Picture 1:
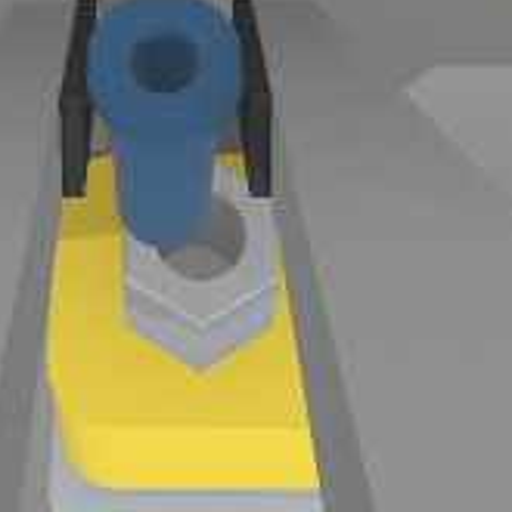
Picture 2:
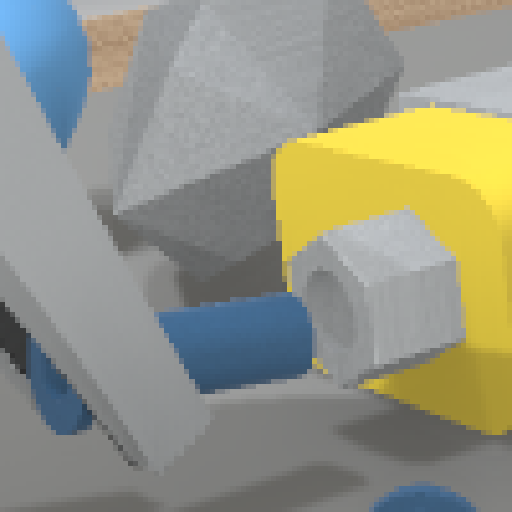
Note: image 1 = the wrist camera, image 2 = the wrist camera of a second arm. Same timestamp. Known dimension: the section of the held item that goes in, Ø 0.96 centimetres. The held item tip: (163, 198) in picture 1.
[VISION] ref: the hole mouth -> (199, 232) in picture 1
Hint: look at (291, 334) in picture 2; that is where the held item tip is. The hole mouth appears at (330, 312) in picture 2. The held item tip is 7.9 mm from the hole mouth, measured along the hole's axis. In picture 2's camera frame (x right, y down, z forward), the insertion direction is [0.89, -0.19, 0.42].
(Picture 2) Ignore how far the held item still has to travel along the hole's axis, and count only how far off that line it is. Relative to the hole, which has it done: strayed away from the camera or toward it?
toward
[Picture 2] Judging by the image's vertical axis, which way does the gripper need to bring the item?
Up
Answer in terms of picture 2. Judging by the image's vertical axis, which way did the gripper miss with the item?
Down
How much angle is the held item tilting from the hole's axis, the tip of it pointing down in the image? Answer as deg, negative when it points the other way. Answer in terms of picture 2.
6.2
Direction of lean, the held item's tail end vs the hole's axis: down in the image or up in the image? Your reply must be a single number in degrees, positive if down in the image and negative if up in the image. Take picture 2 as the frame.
-6.2
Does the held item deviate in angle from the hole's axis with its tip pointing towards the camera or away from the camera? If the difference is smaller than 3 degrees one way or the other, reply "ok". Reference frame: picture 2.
ok
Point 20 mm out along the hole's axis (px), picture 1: (203, 135)
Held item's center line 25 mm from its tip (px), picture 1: (164, 88)
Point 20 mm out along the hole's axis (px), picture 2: (182, 356)
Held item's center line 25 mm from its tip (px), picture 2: (95, 367)
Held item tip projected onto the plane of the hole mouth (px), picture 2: (349, 317)
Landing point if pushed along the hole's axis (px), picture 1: (163, 234)
